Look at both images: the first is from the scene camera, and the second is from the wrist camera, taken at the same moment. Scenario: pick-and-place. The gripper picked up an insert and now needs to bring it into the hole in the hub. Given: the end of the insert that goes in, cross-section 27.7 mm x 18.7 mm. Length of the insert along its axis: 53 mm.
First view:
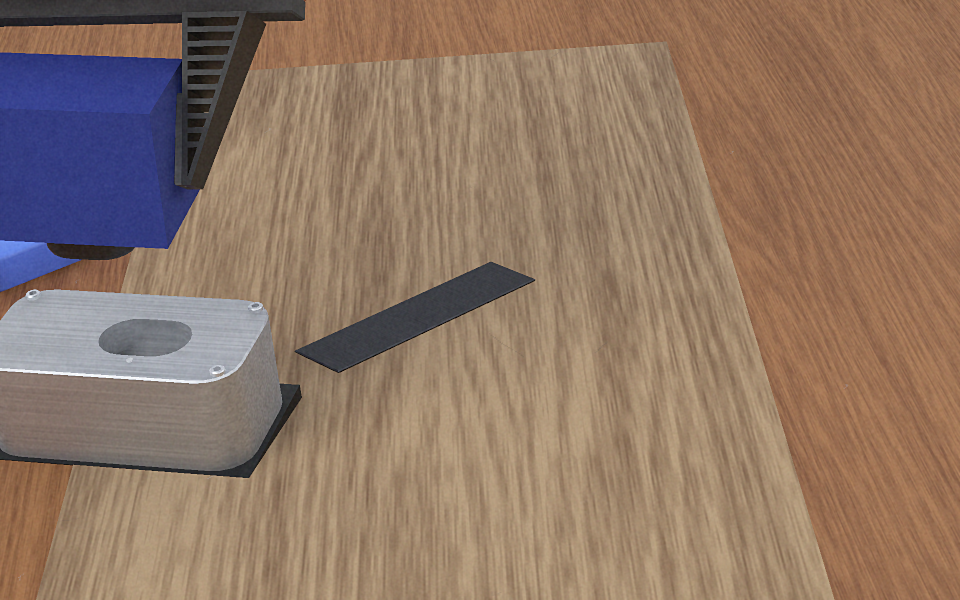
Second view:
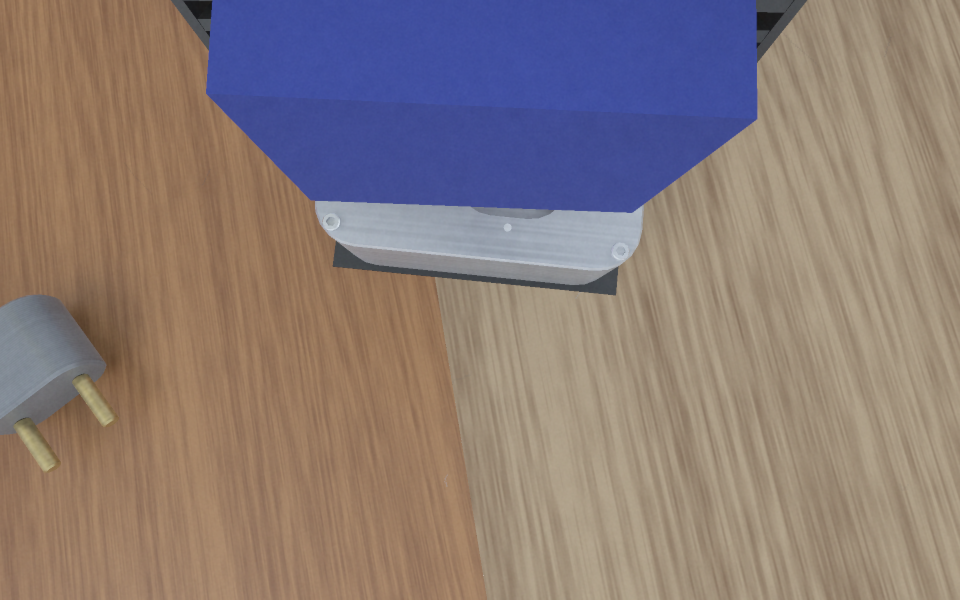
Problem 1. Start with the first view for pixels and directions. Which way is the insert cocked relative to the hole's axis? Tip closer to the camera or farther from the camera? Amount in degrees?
Farther, 1°
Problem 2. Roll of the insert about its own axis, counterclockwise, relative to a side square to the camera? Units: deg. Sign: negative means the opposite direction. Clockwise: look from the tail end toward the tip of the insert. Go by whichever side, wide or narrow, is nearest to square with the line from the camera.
-22
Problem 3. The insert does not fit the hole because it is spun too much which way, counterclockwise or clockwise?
counterclockwise
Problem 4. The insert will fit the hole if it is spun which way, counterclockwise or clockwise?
clockwise
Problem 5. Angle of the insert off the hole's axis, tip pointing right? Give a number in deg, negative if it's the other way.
-2
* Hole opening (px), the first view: (145, 337)
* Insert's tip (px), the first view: (93, 243)
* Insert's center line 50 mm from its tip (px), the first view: (69, 92)
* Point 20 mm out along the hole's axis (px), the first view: (134, 281)
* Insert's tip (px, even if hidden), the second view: (474, 135)
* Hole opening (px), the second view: (512, 179)
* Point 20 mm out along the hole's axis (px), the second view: (517, 152)
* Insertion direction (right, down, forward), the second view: [0.00, 0.09, 1.00]
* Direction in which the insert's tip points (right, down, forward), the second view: [-0.05, 0.08, 1.00]
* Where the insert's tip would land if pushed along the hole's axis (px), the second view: (475, 185)
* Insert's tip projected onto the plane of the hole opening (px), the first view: (113, 340)
